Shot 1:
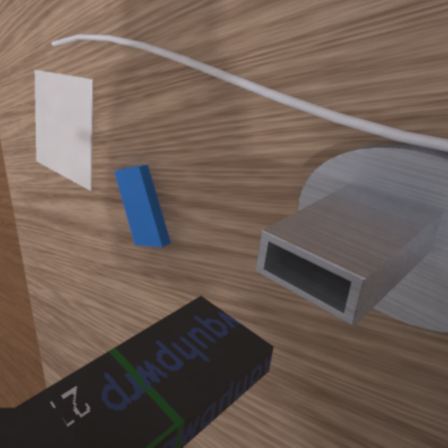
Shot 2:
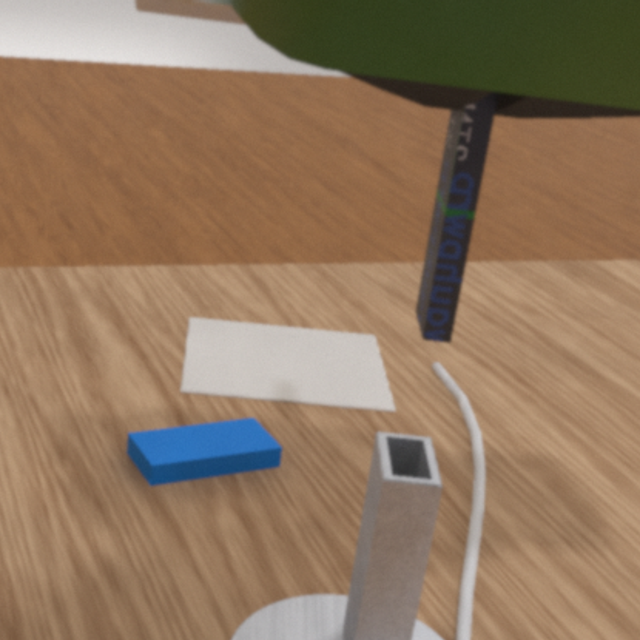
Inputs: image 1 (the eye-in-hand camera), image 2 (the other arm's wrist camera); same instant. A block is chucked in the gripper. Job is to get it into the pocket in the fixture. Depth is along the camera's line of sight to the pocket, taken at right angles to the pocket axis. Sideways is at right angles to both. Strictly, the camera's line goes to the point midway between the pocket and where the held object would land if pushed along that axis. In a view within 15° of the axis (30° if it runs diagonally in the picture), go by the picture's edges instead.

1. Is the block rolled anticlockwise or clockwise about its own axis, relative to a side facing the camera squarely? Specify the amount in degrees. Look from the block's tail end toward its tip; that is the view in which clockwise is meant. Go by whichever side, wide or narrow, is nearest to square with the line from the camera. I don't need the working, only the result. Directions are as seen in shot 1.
Anticlockwise, 27.4 degrees
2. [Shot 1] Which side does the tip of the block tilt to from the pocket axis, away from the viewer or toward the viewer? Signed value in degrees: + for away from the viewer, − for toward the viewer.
-0.1
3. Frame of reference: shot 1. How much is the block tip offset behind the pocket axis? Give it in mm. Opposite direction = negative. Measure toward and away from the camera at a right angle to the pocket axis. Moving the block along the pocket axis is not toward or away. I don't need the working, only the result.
-0.2
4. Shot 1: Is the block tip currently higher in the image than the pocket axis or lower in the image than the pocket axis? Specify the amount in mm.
Lower, 0.8 mm
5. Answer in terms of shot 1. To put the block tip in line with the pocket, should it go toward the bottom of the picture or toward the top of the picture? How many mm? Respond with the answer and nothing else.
Up, 0.8 mm
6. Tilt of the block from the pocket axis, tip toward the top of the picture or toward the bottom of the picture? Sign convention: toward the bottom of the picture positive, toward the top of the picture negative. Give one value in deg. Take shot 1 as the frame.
0.0
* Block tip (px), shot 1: (233, 330)
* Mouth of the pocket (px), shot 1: (303, 274)
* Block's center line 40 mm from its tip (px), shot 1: (91, 432)
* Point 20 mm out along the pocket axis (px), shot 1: (261, 304)
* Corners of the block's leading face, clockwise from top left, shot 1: (201, 295), (274, 345), (269, 370), (199, 316)
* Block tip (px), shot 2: (432, 328)
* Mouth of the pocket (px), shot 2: (408, 457)
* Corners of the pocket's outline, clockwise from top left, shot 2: (386, 436), (423, 440), (432, 479), (392, 475)
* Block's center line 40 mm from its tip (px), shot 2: (465, 147)
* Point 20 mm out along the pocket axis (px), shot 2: (422, 379)
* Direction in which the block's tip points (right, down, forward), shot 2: [-0.12, 0.91, 0.41]
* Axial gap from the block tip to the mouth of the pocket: 32.7 mm
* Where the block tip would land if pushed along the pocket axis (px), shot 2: (408, 458)
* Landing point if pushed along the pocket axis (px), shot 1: (306, 277)
